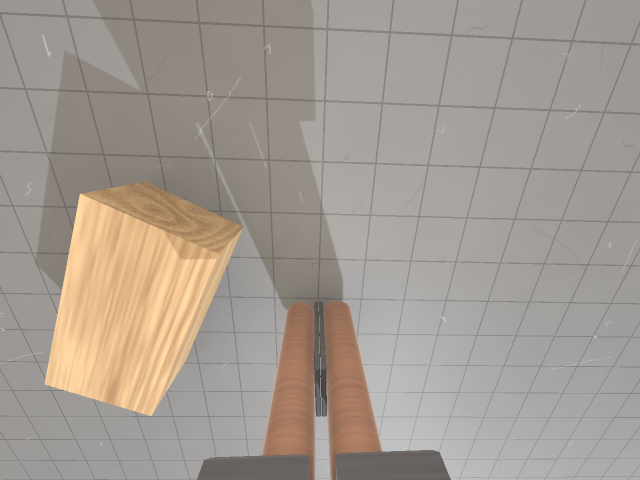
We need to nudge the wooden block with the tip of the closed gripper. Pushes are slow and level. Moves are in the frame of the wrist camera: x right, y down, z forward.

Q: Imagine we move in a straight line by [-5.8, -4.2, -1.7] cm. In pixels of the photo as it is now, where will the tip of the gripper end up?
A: [181, 234]

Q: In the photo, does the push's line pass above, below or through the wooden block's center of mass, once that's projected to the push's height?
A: Above it

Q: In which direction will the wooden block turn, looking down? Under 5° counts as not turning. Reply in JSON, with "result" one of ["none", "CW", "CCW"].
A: {"result": "CCW"}
